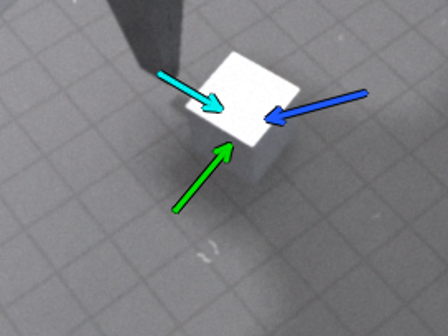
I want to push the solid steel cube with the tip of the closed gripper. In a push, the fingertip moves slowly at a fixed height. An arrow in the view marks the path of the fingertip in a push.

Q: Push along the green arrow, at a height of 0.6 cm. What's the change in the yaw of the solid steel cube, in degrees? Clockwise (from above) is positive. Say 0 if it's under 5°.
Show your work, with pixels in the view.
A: The push goes from [175, 210] to [229, 145].
In the view, it goes mostly up.
The center of mass is at [243, 119]. Projected to the push's height, it's at [244, 129].
The push's line passes through the center of mass.
Pushing up, through the center of mass, slides it with almost no turn.
Answer: 0
